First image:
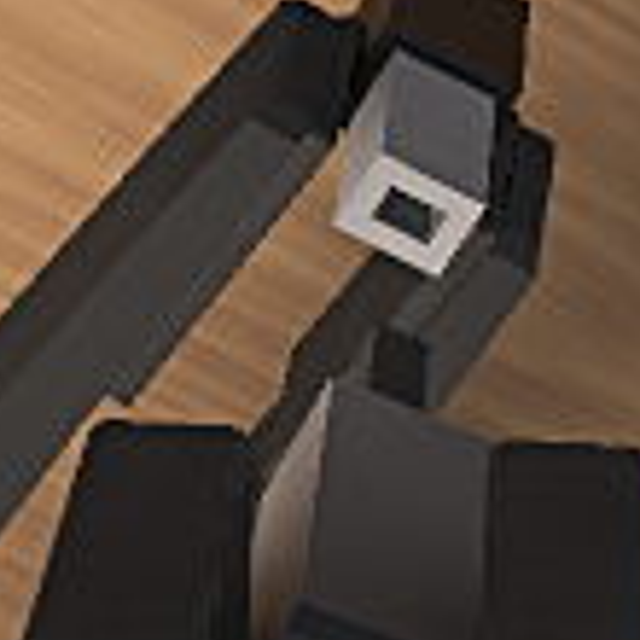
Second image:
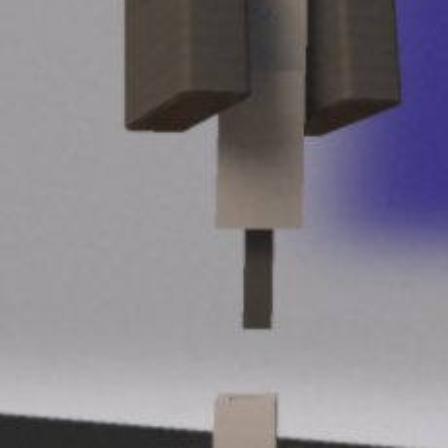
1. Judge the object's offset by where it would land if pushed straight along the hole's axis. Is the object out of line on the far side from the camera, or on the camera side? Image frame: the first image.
On the far side from the camera, 4 mm.
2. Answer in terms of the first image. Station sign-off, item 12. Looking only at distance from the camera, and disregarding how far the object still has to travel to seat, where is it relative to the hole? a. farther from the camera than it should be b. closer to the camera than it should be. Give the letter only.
a
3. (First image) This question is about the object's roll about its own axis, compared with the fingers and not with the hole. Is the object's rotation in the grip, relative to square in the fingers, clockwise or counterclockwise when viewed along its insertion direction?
Clockwise
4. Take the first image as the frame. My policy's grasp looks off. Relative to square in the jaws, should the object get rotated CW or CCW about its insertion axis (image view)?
CCW
